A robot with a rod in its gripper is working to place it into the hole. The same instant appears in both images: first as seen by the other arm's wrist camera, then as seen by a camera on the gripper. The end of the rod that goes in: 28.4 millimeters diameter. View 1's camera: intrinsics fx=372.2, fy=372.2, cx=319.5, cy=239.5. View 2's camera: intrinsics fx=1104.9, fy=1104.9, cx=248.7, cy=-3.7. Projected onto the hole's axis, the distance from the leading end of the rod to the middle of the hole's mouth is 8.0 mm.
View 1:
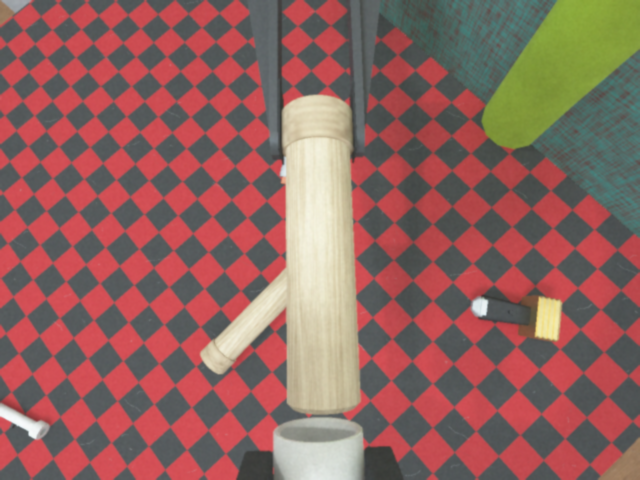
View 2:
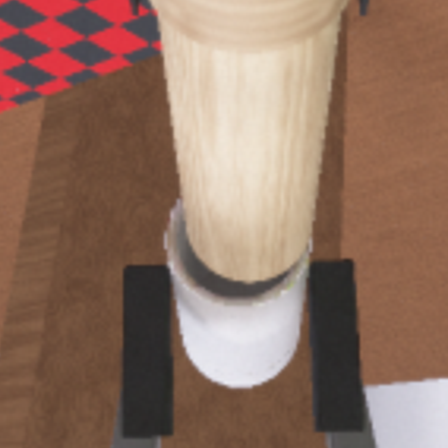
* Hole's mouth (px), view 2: x=238, y=235
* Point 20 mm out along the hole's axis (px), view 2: x=237, y=203
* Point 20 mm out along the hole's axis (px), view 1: x=316, y=373
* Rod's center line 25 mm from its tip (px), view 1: x=322, y=339
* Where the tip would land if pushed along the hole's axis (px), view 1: x=324, y=428
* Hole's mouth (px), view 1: x=318, y=428
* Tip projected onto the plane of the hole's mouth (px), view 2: x=249, y=235

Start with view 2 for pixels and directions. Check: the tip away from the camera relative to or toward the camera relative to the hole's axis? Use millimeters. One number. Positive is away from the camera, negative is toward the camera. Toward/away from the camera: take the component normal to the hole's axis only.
0.0
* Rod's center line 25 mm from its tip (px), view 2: x=249, y=179
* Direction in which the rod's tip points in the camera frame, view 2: [0.00, 0.54, 0.84]

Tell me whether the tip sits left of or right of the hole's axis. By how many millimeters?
Right, 2.5 mm

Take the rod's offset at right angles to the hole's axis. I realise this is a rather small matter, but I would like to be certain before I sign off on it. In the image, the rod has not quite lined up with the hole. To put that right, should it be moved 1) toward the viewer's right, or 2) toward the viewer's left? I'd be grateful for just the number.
2
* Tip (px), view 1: x=324, y=406
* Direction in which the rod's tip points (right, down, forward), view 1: [0.02, 0.98, -0.20]
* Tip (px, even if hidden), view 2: x=249, y=223
